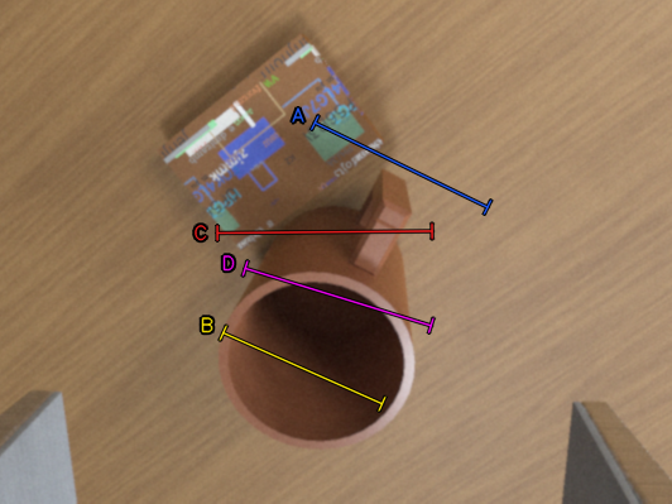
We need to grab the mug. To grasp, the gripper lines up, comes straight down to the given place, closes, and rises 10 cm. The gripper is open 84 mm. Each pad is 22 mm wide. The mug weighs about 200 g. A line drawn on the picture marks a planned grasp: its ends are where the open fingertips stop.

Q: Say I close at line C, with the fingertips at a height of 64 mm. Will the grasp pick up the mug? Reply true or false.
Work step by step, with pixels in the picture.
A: Open fingertips: (217, 233) and (432, 231)
Way in: clear.
The fingers overlap it by 27 mm from their tips.
Width at the pads: 45 mm
Once gripped, the pads press on it head-on.
Weight: about 200 g
Center of mass: (334, 293), 33 mm horizontally from the middle of where it's gripped
The pads can hold that.
Answer: true
